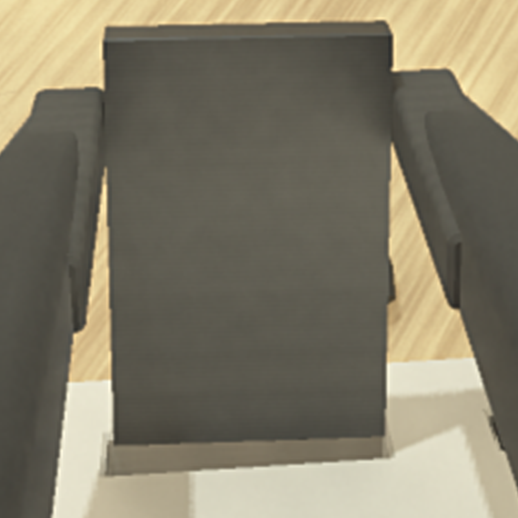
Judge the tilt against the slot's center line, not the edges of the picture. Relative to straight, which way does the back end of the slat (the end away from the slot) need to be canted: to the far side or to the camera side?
Camera side

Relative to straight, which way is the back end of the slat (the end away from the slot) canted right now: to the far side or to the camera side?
Far side

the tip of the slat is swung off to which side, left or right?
left

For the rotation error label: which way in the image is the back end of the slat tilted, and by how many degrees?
Right, 2°

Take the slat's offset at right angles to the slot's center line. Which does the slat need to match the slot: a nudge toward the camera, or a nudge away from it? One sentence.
It needs a nudge away from the camera.
